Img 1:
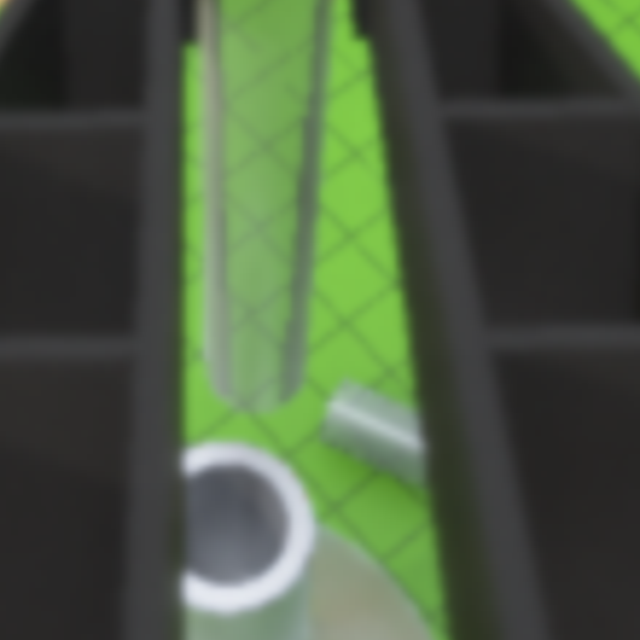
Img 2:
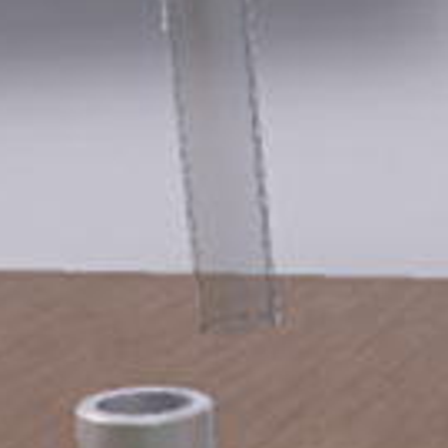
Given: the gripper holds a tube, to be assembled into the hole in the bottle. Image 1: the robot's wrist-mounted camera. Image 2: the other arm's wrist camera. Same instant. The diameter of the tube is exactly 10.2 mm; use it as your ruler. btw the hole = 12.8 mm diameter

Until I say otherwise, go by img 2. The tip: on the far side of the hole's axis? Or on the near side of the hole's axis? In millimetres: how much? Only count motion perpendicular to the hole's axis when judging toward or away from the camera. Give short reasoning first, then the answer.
Img 2: tip at (238, 324), hole at (144, 403)
Img 1: tip at (256, 363), hole at (226, 523)
Let g be the gap along the axis, d the offset away from img 2's camera, and s the offset to the right in img 2
s ≈ 12.5 mm
In img 2 it looks 9.4 mm out along the axis: 0.97 g + 0.24 d - 0.01 s = 9.4
In img 1 it looks 3.0 mm across the axis (right is positive): -0.83 d + 0.56 s = 3.0
Solving: g = 8.6 mm, d = 4.8 mm
Answer: far side, 4.8 mm

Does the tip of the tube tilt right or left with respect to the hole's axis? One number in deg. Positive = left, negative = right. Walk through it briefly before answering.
Tip at (238, 324)
30 mm back along its center line: (213, 82)
If it were straight, that would be at (233, 79)
The difference has a component of 20.4 px left
At about 8.24 px/mm, that's 20.4 / 8.24 = 2.5 mm
Its back end leans asin(2.5 / 30) = 5° that way, so its tip points right
Answer: -5
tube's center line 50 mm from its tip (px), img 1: (262, 170)
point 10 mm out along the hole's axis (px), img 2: (140, 325)
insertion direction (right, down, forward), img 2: [0.06, 0.94, 0.33]
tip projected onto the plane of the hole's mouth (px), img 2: (240, 390)
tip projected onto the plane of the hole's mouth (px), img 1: (255, 399)

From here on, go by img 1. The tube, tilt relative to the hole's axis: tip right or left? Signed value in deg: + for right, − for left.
0
